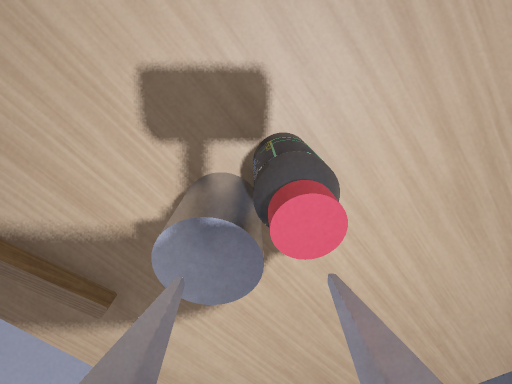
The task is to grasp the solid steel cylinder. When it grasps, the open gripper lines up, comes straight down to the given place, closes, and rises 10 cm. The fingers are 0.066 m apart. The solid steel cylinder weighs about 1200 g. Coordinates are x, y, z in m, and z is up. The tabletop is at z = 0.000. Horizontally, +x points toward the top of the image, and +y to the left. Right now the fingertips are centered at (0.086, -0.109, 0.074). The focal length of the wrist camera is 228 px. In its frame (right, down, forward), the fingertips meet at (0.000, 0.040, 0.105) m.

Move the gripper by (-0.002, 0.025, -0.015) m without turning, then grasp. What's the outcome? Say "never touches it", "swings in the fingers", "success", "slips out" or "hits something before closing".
success

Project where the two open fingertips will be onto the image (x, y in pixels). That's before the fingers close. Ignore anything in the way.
(144, 261) and (270, 259)

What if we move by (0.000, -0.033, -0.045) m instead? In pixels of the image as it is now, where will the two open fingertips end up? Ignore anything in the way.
(255, 226) and (357, 224)

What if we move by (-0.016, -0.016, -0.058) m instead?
(231, 235) and (323, 233)
